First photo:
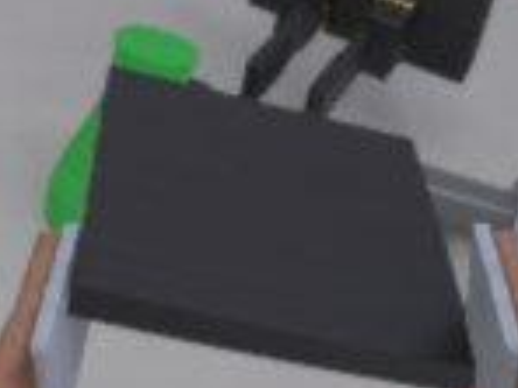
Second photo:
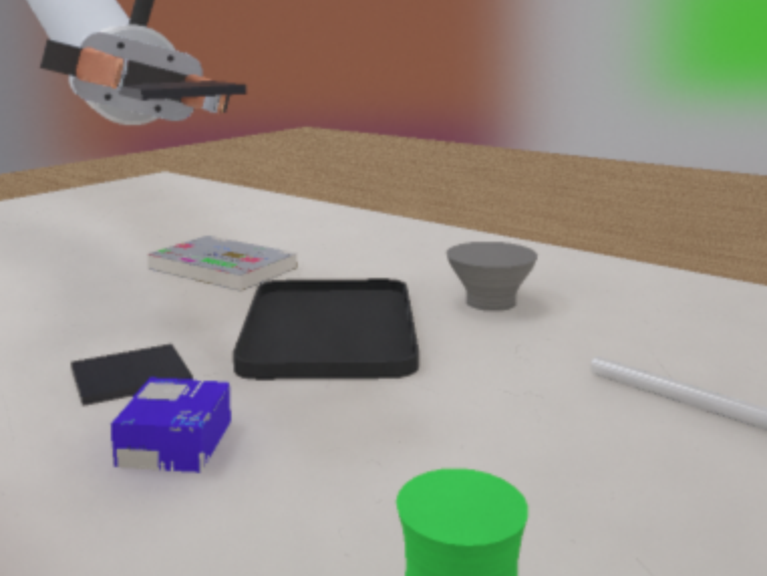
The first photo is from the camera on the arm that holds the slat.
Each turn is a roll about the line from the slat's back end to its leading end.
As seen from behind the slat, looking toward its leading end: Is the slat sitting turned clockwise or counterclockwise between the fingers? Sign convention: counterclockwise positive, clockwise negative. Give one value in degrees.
-17.0

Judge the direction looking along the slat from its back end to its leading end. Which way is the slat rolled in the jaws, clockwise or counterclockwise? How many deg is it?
clockwise, 17.0°
